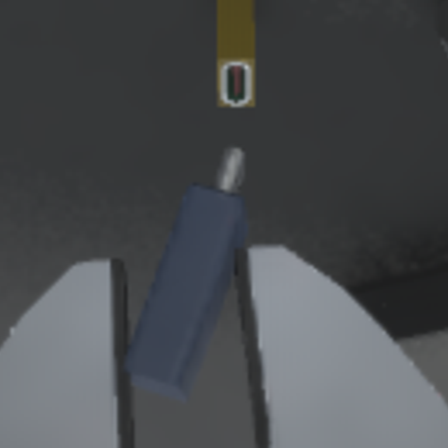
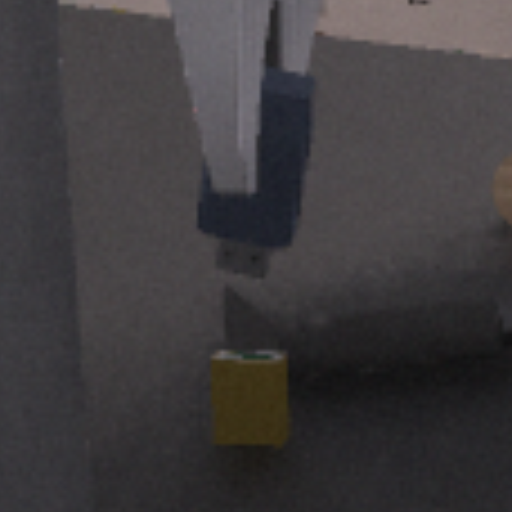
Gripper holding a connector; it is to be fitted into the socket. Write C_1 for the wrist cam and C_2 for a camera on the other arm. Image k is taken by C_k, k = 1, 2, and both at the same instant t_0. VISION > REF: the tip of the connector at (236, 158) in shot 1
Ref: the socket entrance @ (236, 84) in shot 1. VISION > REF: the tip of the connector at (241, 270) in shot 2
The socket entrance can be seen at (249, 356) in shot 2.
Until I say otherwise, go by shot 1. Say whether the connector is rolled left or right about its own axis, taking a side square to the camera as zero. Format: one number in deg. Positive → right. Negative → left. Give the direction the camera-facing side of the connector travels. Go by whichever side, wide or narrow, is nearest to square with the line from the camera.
-9
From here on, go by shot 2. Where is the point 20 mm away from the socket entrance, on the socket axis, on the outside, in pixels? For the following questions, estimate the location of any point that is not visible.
(246, 226)
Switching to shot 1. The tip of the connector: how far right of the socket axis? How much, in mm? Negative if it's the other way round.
0.0
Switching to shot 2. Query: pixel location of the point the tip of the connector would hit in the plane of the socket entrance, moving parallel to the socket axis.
(243, 356)
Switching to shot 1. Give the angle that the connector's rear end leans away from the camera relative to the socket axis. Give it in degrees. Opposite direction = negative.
13
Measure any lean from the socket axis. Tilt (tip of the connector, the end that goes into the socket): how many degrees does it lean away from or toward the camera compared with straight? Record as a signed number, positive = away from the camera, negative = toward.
-13°
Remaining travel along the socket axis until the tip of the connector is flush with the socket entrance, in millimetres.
13.3 mm
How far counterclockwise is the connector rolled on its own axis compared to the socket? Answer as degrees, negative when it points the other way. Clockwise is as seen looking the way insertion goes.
0
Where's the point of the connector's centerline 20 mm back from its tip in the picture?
(187, 299)
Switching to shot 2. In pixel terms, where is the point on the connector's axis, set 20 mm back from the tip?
(256, 153)
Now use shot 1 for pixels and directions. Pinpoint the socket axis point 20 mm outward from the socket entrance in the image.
(236, 205)
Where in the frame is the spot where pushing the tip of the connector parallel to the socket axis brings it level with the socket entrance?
(236, 79)
